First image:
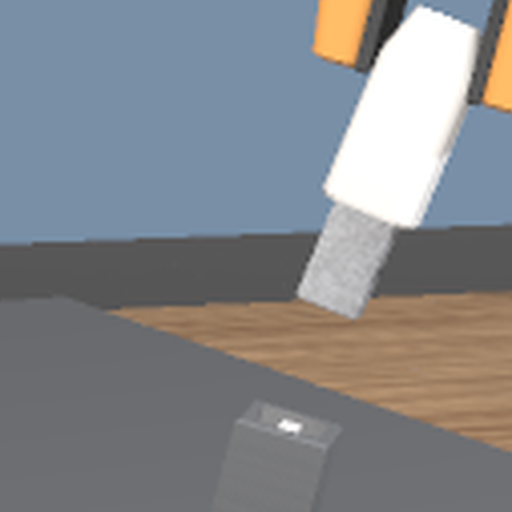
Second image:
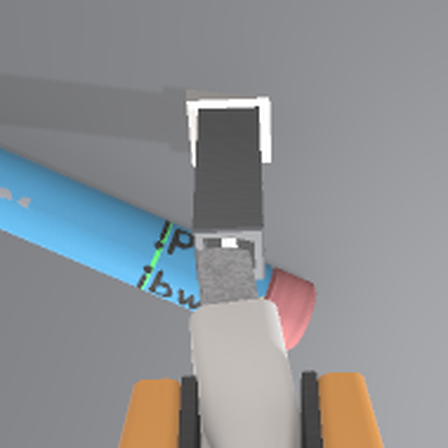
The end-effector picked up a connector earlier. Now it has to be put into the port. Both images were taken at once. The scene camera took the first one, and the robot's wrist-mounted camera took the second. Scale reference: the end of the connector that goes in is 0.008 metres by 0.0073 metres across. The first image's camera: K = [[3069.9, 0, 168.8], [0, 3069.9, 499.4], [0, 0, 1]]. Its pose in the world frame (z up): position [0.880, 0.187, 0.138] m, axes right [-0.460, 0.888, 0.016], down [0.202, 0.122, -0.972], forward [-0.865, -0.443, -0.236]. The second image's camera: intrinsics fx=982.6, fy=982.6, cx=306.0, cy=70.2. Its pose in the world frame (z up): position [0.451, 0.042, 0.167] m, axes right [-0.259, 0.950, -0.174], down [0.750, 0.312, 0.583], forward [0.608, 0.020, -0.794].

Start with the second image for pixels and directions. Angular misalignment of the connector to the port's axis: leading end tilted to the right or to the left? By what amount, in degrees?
left, 7 degrees
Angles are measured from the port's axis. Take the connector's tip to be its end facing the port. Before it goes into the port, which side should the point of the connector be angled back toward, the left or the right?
It should be angled back toward the right.
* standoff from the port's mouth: 11.9 mm
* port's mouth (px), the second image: (229, 256)
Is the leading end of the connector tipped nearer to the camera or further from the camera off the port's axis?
further
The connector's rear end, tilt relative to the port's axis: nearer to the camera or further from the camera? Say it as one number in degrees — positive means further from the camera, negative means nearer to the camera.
-6
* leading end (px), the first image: (329, 306)
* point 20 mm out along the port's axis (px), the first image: (335, 255)
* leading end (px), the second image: (223, 267)
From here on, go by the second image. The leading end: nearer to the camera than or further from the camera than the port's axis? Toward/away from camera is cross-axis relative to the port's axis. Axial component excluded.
nearer
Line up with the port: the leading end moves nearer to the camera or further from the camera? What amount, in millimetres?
further, 10.5 mm
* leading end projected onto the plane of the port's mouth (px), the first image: (303, 402)
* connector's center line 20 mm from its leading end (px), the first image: (396, 147)
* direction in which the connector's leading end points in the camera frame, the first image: [-0.38, 0.91, 0.20]
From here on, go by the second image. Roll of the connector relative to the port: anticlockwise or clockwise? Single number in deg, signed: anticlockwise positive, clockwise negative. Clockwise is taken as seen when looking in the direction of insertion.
-2
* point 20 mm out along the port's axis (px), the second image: (229, 362)
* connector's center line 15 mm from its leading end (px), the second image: (236, 346)
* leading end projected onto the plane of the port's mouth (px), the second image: (224, 208)
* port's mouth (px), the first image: (290, 421)
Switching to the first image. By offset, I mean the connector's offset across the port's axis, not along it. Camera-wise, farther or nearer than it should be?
Farther
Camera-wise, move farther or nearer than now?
Nearer
